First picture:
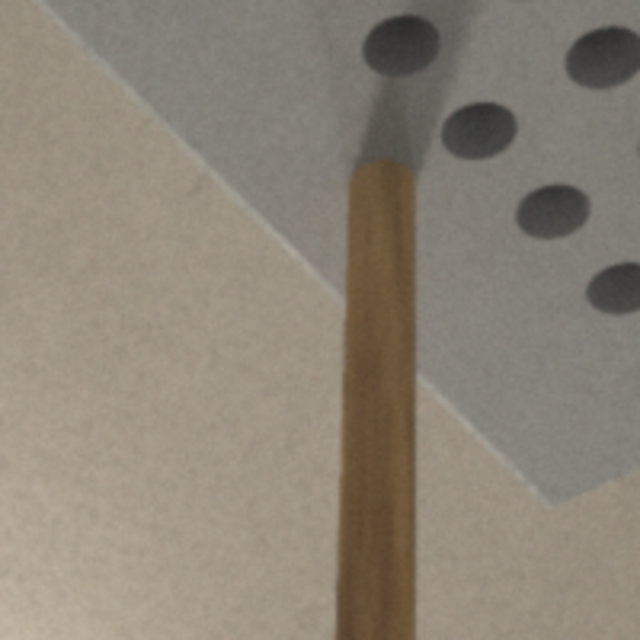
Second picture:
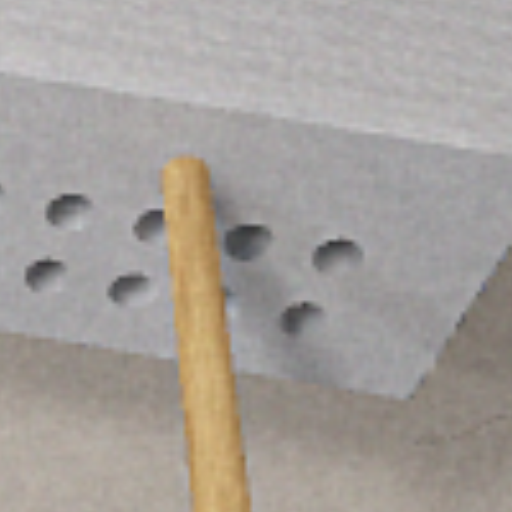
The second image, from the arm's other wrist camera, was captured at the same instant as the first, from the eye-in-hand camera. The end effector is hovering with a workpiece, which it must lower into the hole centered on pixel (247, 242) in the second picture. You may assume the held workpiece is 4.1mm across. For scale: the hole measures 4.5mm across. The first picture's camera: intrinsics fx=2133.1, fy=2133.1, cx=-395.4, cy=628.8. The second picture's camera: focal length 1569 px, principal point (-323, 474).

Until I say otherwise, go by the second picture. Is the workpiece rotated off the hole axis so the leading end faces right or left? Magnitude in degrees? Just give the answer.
2° left
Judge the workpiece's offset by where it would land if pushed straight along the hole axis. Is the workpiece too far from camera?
No
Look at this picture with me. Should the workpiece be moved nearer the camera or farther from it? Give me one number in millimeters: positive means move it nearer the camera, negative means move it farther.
-9 mm
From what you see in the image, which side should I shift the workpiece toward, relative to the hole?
The right
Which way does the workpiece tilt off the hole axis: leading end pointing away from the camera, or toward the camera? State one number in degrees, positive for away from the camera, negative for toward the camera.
+1
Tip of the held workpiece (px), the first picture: (382, 186)
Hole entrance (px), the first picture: (401, 46)
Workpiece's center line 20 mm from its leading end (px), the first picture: (379, 399)
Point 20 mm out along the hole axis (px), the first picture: (411, 261)
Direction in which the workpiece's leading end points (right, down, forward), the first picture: [0.23, -0.76, 0.61]
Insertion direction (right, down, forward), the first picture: [0.20, -0.76, 0.62]
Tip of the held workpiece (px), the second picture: (184, 174)
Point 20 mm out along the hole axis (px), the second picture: (262, 399)
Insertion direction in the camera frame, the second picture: [0.17, -0.76, 0.63]
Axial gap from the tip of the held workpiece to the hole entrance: 0 mm
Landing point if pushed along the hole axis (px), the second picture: (184, 172)
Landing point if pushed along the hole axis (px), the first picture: (382, 184)
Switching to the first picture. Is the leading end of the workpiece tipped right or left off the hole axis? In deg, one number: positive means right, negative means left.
+2
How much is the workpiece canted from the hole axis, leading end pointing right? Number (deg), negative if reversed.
+2
